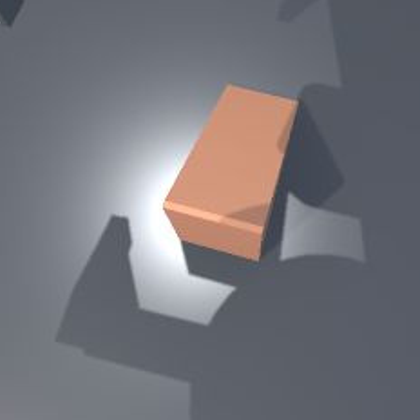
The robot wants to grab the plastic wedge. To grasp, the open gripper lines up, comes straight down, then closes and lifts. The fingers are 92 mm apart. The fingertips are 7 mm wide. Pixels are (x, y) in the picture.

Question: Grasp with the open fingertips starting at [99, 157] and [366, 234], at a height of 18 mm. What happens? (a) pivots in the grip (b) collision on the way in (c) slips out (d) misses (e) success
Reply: e
